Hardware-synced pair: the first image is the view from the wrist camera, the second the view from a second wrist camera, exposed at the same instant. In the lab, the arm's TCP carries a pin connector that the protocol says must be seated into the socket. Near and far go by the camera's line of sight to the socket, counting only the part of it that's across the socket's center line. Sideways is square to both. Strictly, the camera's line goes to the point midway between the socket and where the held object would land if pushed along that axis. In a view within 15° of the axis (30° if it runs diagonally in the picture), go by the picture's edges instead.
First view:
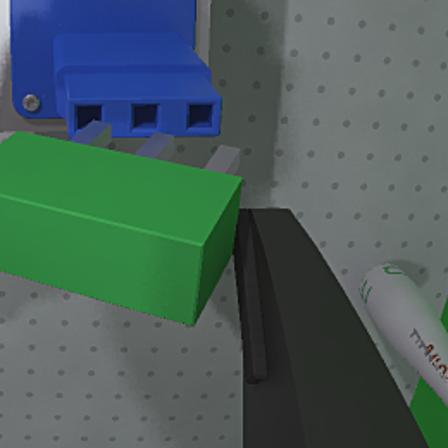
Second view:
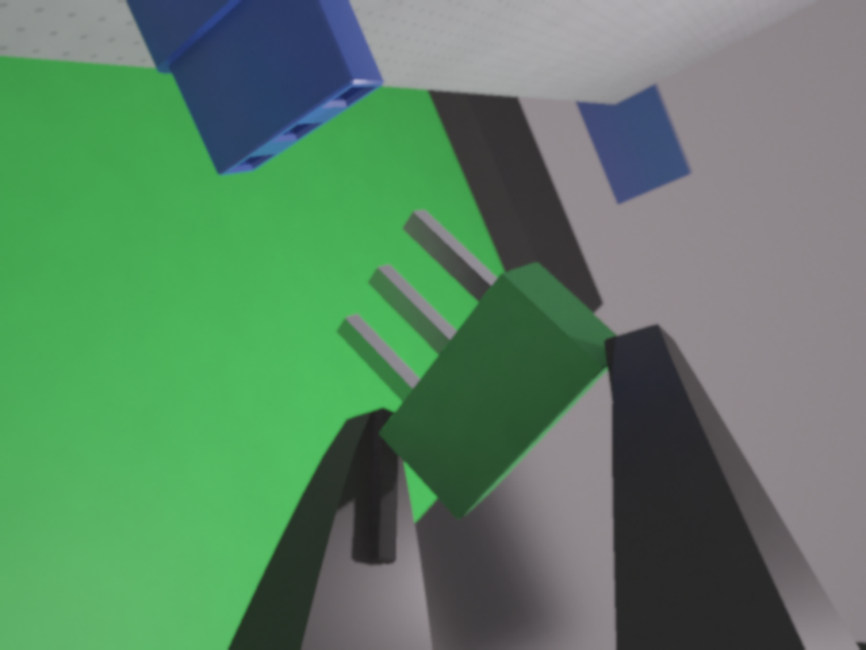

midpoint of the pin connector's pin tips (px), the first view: (164, 143)
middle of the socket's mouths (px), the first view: (146, 118)
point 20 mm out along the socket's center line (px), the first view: (160, 151)
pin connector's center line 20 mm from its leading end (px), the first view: (120, 192)
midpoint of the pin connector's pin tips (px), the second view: (378, 273)
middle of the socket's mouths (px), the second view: (297, 132)
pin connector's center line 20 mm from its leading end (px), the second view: (458, 354)
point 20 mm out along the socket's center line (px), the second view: (347, 244)
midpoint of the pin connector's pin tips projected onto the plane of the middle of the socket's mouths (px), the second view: (315, 129)
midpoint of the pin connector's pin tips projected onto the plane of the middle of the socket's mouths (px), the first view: (144, 99)

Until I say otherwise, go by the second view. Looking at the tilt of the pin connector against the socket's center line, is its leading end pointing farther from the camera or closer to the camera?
farther

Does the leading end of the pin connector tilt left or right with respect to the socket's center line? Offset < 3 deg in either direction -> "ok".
left

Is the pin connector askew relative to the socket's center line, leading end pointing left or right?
left

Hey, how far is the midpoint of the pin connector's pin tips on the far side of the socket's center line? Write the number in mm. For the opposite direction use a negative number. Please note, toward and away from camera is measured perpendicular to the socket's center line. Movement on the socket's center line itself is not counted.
3

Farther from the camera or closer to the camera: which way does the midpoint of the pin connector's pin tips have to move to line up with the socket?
closer

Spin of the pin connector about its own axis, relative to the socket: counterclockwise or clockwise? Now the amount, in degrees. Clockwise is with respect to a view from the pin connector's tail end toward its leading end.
1 deg clockwise
